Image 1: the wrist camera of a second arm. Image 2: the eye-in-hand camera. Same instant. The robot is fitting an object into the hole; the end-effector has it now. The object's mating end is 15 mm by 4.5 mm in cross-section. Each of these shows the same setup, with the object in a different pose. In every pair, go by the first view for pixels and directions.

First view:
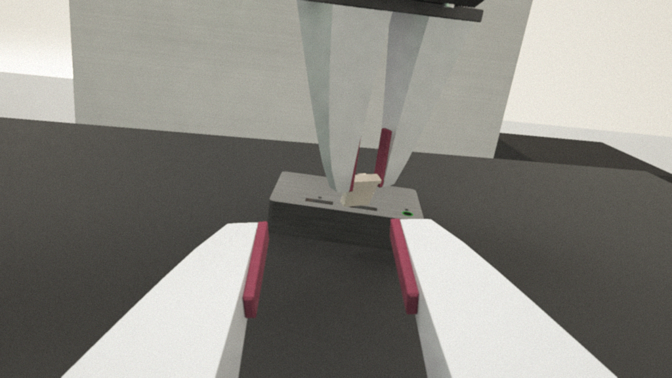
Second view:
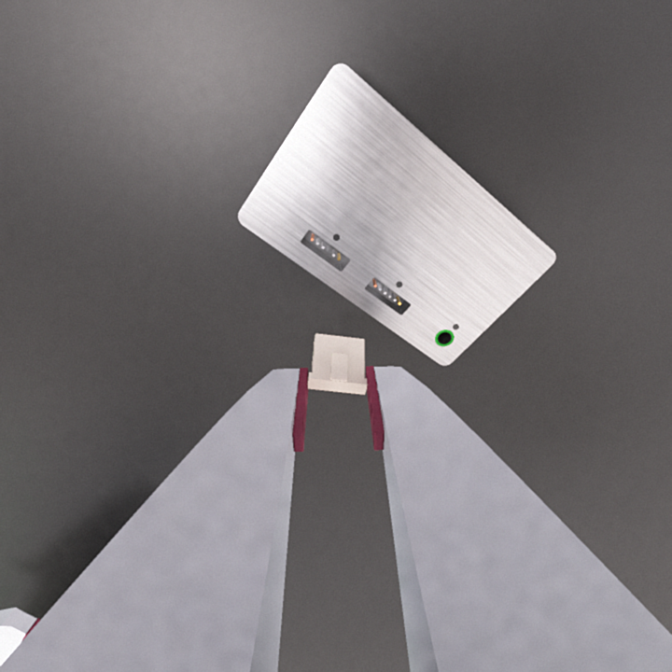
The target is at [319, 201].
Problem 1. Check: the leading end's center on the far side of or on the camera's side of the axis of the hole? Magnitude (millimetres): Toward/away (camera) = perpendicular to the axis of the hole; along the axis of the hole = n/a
Camera's side, 17.6 mm
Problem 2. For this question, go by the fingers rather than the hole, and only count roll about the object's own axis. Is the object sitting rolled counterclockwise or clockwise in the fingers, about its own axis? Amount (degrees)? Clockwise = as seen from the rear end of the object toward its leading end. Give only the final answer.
Clockwise, 8°
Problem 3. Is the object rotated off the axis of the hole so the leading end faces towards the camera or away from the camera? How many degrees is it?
Away, 18°

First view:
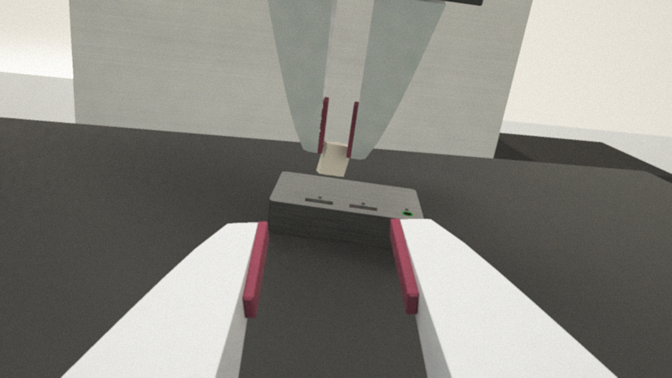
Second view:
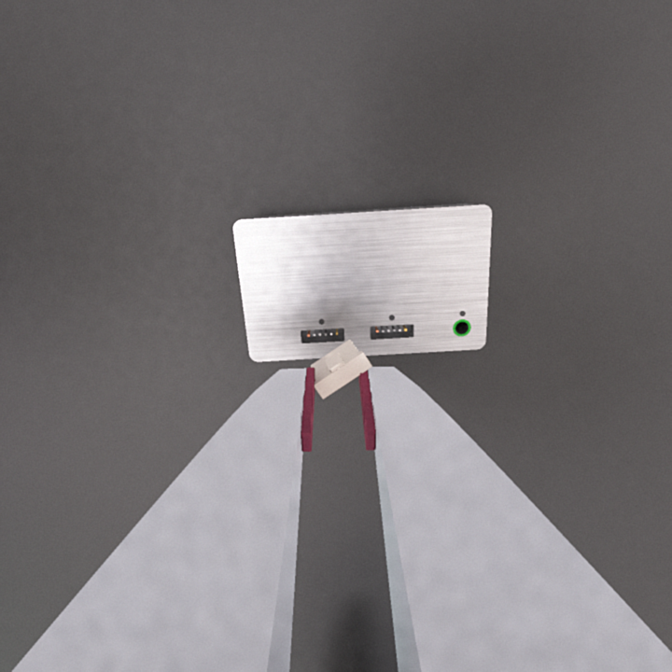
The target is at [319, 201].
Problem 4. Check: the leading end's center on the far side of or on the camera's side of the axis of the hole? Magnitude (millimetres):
Camera's side, 2.0 mm
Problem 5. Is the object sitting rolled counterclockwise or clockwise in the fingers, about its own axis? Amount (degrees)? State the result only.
Counterclockwise, 31°
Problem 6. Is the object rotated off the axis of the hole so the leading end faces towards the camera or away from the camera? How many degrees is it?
Towards, 3°

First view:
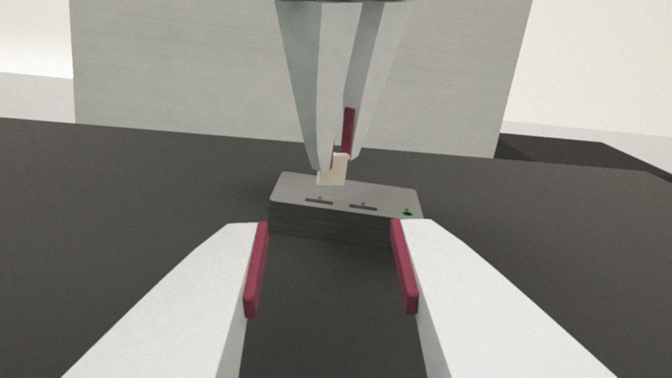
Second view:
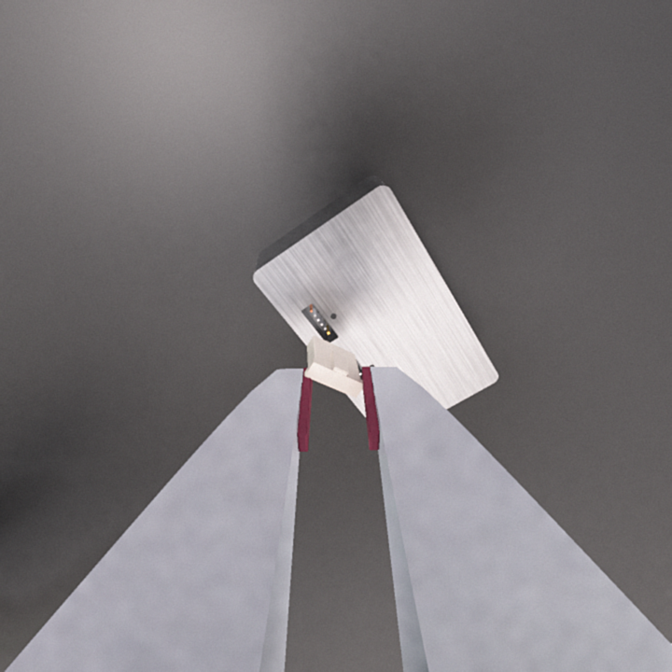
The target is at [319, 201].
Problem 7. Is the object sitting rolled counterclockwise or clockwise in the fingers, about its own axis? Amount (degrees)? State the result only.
Clockwise, 31°
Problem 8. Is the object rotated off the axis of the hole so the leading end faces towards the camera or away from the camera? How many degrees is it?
0°

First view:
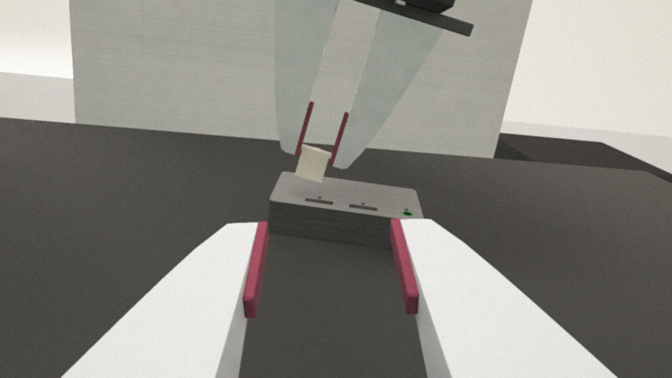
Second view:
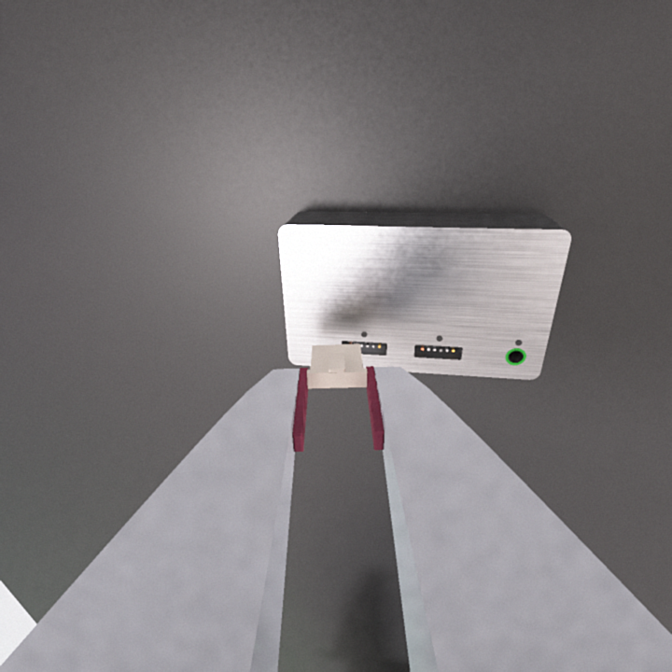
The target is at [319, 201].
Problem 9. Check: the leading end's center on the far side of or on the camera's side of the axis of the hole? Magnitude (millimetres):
Far side, 5.0 mm
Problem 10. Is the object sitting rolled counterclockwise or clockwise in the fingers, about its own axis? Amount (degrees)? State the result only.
0°

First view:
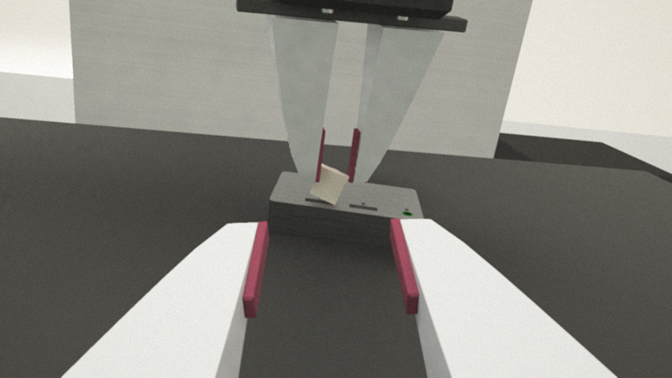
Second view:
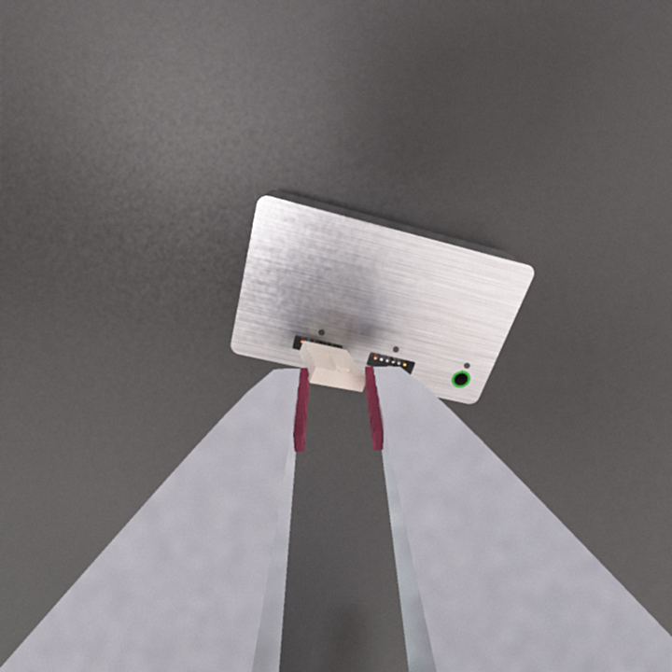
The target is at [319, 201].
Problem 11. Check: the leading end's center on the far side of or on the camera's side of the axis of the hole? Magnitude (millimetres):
Camera's side, 0.1 mm
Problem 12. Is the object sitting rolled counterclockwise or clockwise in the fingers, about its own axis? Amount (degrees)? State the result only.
Clockwise, 23°
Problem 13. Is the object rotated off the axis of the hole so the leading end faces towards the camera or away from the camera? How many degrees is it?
0°

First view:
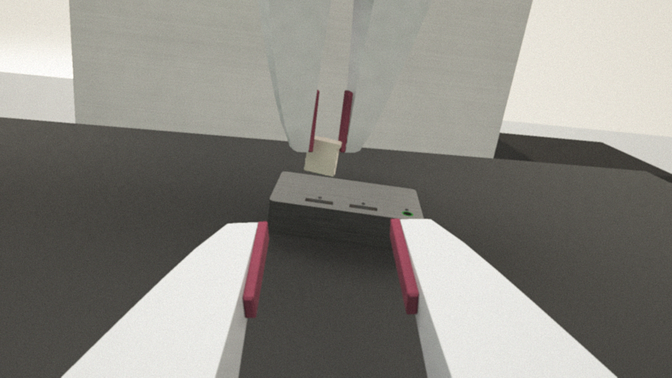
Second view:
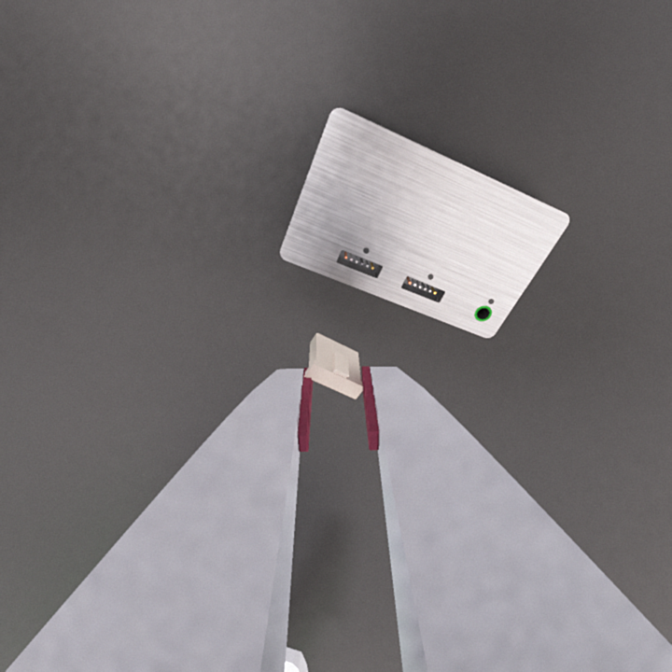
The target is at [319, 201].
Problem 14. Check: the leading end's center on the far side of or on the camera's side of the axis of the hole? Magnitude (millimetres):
Camera's side, 20.5 mm
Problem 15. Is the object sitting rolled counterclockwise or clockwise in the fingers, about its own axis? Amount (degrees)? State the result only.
Clockwise, 32°
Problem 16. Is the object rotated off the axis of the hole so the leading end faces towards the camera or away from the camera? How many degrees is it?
Away, 4°
